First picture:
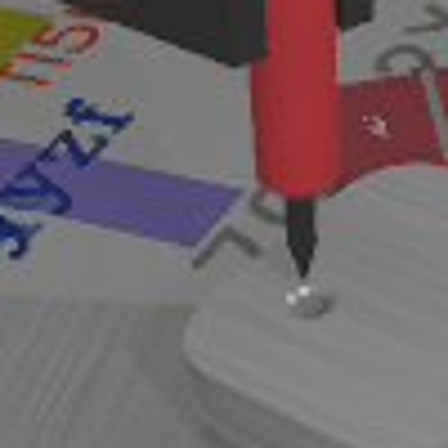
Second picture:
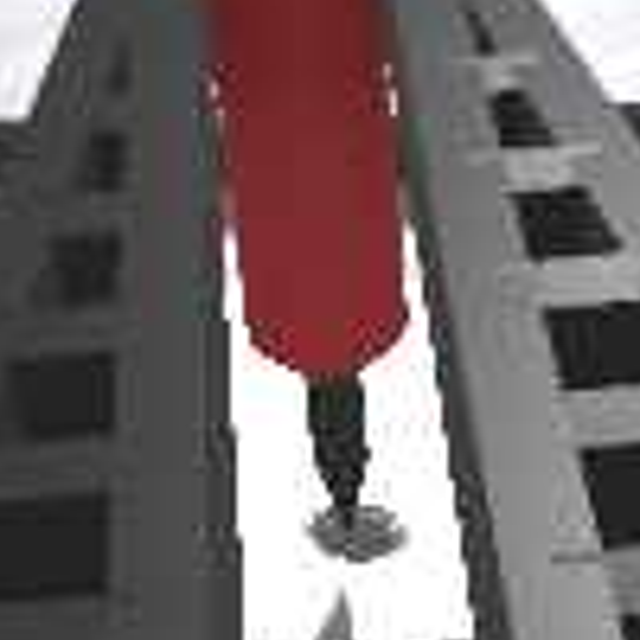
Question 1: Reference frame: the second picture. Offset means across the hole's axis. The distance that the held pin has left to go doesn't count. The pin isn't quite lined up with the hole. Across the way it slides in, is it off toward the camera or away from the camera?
toward
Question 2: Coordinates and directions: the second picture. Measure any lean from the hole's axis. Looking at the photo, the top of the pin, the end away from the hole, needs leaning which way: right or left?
right
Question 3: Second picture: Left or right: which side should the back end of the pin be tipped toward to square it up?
Right
